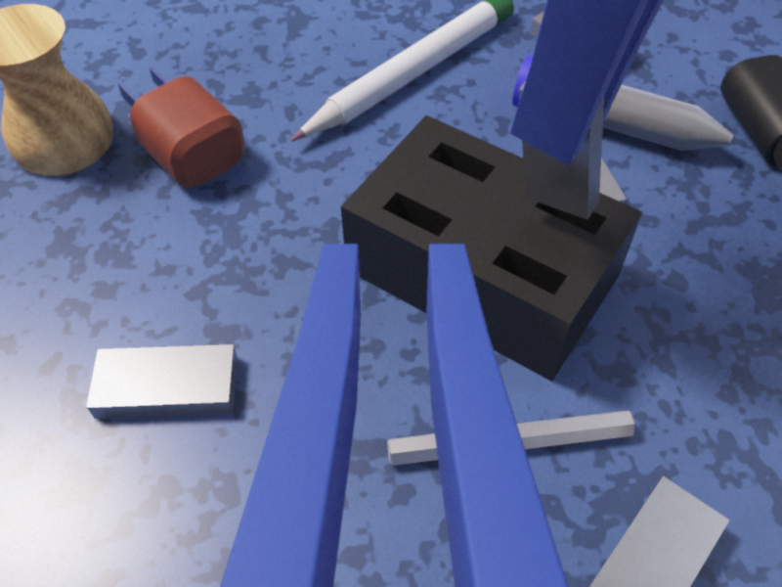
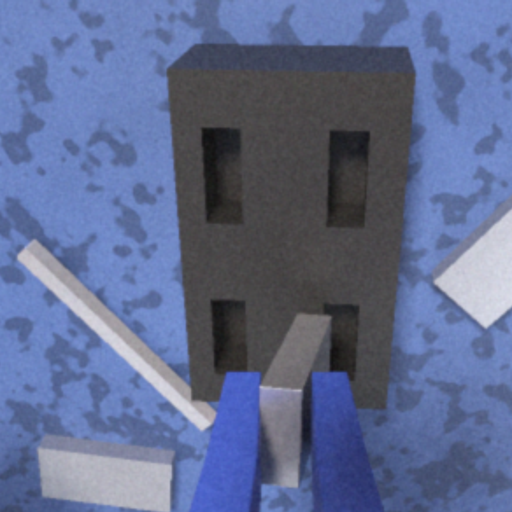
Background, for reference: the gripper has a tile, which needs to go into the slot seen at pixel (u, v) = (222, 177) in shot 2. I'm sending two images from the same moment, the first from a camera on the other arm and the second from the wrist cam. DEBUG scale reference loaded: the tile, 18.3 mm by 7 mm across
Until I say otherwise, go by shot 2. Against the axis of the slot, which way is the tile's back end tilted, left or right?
left

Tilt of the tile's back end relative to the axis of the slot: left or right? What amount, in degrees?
left, 7 degrees

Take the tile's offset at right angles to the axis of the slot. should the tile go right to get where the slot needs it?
no

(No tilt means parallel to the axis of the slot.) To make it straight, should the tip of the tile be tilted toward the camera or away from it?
The tip should be tilted 6° toward the camera.

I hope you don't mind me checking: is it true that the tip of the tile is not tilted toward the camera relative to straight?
Yes

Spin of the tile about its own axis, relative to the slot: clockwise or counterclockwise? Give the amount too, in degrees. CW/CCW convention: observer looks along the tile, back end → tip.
0 degrees

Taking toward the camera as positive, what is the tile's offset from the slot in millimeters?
-28.8 mm

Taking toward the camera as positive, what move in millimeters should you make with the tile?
28.8 mm

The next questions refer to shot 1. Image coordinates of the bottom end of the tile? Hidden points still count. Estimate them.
(562, 199)

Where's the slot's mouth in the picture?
(417, 213)

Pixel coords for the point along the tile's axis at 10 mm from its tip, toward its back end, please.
(561, 174)

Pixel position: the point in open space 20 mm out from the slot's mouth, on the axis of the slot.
(418, 163)

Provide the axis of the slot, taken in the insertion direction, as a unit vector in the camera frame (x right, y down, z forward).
[0.01, 0.58, 0.81]

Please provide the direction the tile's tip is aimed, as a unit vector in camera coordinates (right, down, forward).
[0.17, 0.57, 0.80]

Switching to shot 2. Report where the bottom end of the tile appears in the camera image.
(313, 356)

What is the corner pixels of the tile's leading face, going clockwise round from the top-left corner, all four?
(298, 313), (331, 315), (327, 397), (295, 394)

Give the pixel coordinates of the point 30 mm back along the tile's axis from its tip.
(288, 416)

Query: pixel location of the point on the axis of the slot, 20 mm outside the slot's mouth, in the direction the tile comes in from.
(206, 211)

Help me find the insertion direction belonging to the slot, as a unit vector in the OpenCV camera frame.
[0.08, -0.55, 0.83]

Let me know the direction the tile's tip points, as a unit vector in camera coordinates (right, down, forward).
[0.18, -0.43, 0.89]

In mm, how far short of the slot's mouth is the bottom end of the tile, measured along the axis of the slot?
9.1 mm

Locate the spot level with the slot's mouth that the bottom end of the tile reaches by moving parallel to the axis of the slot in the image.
(315, 335)

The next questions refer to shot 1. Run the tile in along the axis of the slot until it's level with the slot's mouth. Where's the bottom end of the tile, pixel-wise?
(556, 222)

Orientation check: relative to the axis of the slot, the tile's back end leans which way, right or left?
left

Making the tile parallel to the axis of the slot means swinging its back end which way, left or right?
right
